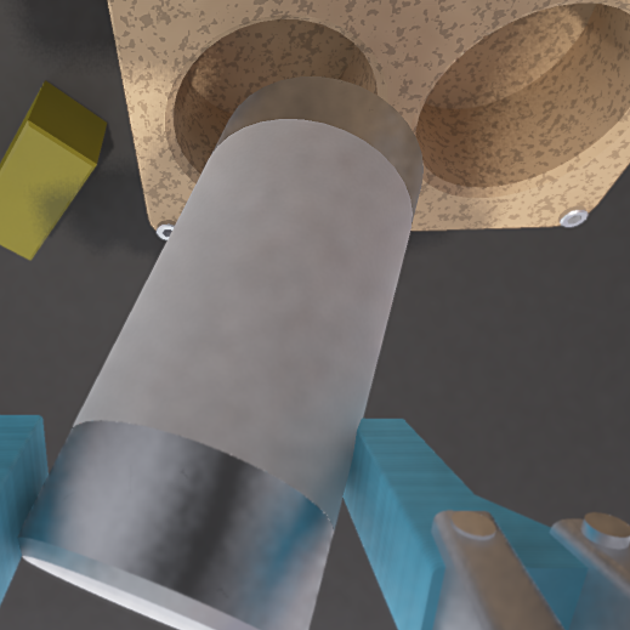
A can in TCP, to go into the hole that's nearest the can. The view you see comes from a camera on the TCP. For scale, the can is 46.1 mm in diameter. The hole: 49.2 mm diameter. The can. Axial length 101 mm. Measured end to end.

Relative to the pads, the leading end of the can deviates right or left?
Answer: Right

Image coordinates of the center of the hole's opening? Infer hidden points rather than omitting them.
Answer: [274, 126]

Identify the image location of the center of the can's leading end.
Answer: [318, 165]

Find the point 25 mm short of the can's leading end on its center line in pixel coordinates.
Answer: [288, 245]

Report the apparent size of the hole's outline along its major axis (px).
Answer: 209

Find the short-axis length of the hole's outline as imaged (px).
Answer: 171

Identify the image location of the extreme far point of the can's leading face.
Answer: [321, 231]

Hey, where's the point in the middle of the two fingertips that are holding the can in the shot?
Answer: [196, 457]

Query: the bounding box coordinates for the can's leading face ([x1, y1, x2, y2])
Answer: [232, 80, 415, 232]

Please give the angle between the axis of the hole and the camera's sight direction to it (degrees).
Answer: 39

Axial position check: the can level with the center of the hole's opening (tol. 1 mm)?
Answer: No

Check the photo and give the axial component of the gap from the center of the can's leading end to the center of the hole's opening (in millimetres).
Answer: 13.8

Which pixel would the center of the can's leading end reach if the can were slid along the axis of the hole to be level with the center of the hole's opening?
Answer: [313, 125]
